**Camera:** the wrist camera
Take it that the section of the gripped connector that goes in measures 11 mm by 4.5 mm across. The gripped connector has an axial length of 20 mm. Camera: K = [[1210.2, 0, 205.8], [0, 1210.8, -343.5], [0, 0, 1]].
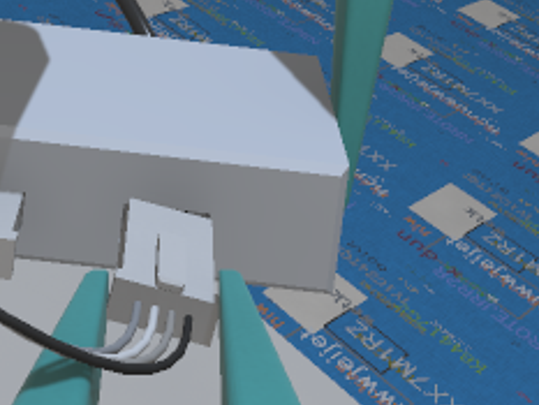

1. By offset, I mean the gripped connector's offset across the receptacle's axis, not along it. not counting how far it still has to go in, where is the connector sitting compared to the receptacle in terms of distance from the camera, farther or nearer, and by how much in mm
nearer, 1.7 mm
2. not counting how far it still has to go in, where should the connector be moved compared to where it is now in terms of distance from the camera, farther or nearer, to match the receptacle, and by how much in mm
farther, 1.7 mm
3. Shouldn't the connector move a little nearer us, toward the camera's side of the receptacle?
No
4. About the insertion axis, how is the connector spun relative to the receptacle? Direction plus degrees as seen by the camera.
CW 9°
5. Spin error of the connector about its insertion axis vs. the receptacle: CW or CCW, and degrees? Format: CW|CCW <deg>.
CW 9
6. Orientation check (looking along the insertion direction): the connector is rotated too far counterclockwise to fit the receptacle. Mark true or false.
False
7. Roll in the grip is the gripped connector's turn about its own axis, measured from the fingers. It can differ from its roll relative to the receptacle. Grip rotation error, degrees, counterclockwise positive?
-15°
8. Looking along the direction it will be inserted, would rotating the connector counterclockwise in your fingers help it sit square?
Yes
